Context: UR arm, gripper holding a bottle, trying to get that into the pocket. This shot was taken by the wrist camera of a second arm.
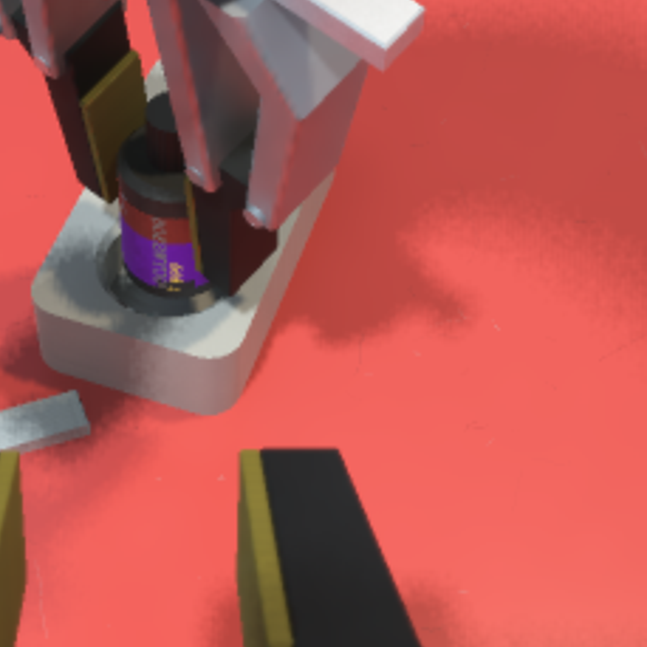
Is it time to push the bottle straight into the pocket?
No. Shift the bottle 2.5 mm to the far side. Then slide it straight in.
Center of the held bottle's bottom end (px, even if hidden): x=176, y=262
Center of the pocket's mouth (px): x=169, y=259
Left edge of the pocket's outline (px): x=103, y=260
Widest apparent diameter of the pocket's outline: 133 px
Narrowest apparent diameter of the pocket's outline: 101 px
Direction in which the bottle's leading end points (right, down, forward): [0.02, 0.50, 0.86]
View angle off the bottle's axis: 41.8°
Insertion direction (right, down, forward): [0.03, 0.50, 0.87]
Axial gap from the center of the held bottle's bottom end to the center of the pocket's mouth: 1.7 mm
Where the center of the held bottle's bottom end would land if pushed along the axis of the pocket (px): x=176, y=267
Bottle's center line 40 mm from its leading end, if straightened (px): x=175, y=142
